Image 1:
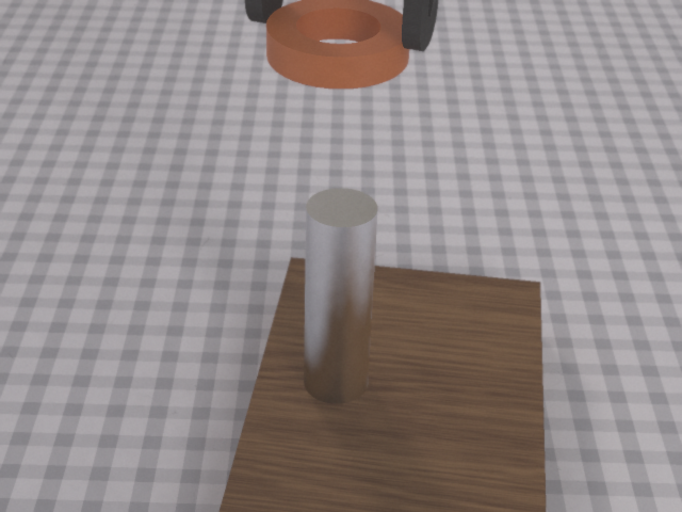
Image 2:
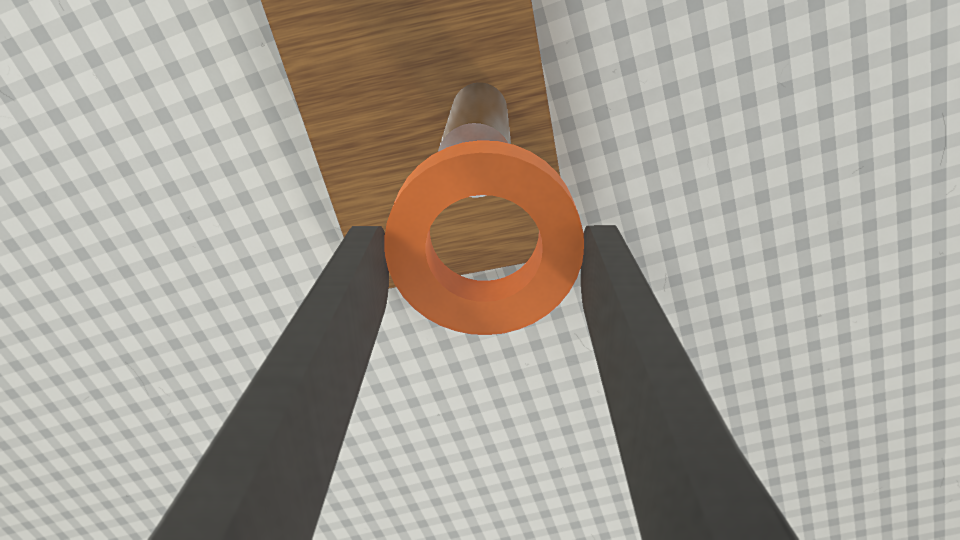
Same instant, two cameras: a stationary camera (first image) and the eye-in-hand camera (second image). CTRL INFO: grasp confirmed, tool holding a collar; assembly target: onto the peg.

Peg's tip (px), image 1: x=342, y=207
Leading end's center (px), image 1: x=337, y=57
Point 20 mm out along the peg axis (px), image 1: x=344, y=135
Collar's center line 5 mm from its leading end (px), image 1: x=338, y=36
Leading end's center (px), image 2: x=484, y=232
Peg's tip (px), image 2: x=474, y=161
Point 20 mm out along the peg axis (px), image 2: x=472, y=189
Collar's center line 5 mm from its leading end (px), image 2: x=484, y=244
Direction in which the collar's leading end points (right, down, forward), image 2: [0.01, -0.45, 0.90]
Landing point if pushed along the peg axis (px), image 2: x=486, y=166
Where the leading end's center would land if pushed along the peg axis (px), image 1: x=333, y=202

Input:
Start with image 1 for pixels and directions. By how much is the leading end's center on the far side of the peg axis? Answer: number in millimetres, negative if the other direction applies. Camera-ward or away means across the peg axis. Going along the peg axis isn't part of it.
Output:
2.1

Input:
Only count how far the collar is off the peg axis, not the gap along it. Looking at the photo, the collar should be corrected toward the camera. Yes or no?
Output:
Yes
